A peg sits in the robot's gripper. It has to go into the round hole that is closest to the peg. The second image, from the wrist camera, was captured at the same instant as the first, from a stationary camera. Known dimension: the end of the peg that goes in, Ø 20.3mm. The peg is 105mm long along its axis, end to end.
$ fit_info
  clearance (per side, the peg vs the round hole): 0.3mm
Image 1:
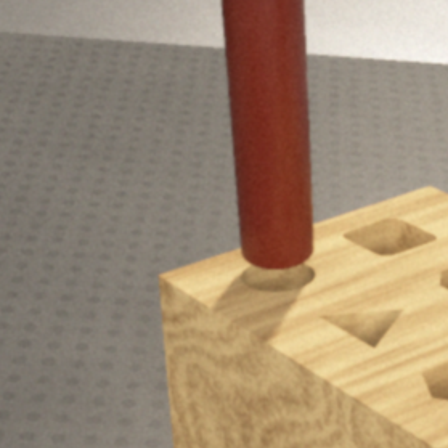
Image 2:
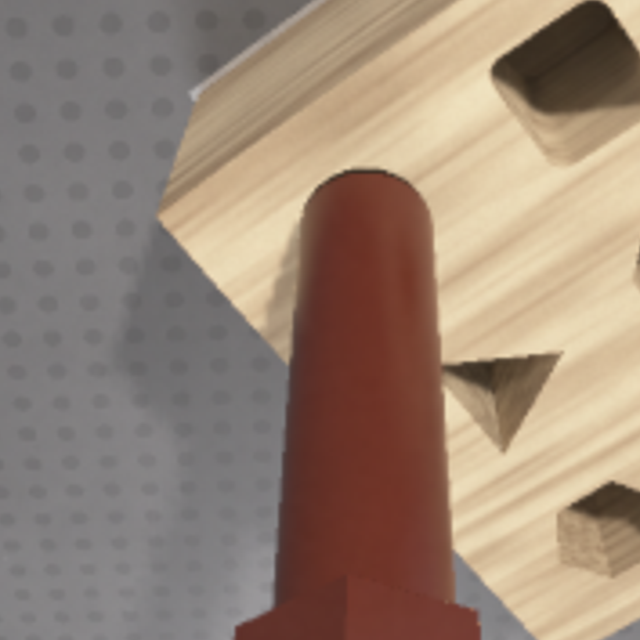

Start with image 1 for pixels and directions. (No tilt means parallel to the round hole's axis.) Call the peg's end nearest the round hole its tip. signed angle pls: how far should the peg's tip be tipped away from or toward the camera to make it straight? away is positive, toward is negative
-10°
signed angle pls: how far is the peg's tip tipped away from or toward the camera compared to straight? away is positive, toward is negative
+10°
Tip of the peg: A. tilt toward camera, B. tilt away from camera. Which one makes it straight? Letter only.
A
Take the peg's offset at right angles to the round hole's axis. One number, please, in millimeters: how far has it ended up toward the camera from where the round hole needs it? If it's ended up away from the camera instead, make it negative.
-3.0 mm
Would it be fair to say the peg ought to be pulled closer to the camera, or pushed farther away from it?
pulled
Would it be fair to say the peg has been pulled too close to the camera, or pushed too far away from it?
pushed
